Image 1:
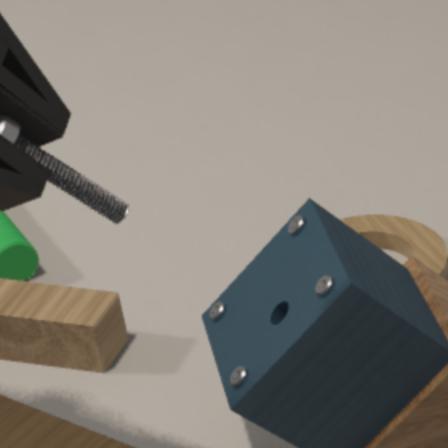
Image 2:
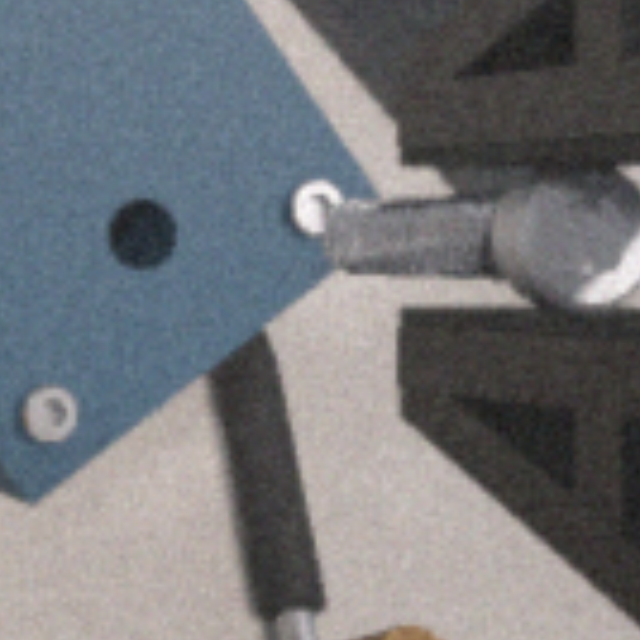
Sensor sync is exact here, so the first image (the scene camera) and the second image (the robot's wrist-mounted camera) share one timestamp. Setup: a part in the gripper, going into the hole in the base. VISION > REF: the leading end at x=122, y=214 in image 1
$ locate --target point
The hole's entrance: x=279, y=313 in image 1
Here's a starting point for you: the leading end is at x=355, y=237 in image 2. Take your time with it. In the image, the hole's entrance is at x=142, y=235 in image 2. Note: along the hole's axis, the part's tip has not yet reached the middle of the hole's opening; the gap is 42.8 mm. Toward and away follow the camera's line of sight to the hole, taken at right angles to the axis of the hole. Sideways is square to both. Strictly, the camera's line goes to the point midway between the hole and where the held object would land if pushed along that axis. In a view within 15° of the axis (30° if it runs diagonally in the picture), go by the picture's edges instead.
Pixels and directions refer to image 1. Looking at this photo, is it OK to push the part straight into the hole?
Yes. It's lined up and straight, so push it straight in.
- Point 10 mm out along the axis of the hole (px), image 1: x=245, y=291
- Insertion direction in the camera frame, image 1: [0.68, 0.44, 0.59]
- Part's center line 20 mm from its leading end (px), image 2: x=501, y=237
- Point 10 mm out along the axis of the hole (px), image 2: x=183, y=234
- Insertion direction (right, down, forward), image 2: [-0.21, 0.00, 0.98]
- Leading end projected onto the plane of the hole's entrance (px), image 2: x=142, y=237
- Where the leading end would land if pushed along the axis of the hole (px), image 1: x=279, y=313
